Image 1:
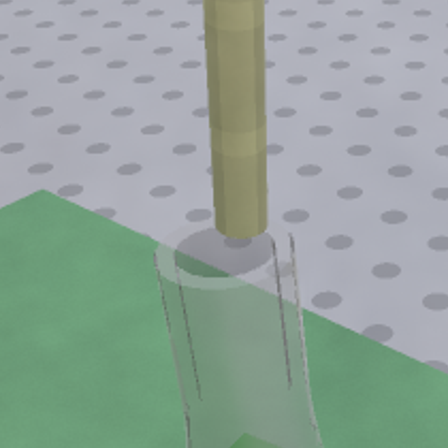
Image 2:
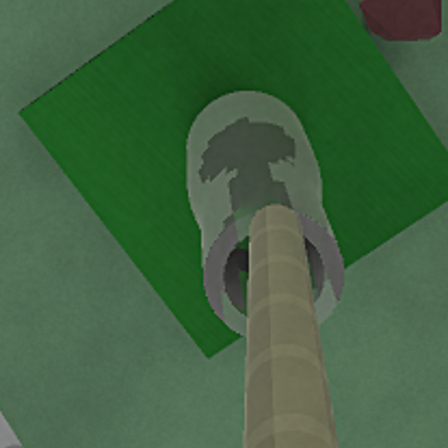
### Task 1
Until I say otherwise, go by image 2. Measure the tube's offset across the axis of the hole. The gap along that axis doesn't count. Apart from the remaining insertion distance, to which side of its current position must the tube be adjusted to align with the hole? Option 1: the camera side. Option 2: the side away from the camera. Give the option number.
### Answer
2
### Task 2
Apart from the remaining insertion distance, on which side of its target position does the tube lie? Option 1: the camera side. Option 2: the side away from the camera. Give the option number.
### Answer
1
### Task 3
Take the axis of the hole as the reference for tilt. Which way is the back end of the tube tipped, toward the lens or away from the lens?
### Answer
Toward the lens
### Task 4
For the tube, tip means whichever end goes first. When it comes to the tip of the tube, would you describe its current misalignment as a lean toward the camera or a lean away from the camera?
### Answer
Away
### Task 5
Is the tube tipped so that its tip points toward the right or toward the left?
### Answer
Its tip points toward the right.
